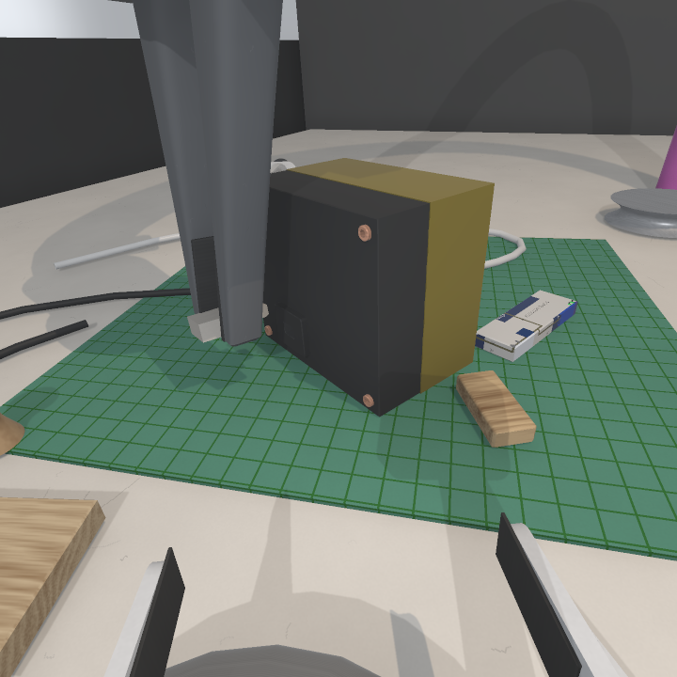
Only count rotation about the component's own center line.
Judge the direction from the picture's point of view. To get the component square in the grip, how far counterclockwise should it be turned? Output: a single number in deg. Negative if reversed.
-14
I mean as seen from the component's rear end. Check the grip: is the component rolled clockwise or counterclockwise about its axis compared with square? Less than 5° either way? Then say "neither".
Counterclockwise
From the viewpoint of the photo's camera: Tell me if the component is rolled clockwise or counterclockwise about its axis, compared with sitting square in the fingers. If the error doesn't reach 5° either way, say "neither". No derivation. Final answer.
Counterclockwise
